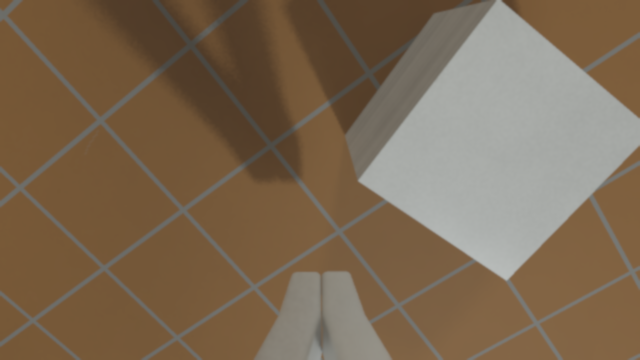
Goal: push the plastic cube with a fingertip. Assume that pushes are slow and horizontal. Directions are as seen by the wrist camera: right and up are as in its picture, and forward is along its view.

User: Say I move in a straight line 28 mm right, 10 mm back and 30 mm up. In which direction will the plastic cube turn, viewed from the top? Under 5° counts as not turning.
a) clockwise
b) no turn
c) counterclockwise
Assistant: b

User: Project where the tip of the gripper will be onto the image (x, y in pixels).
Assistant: (438, 183)
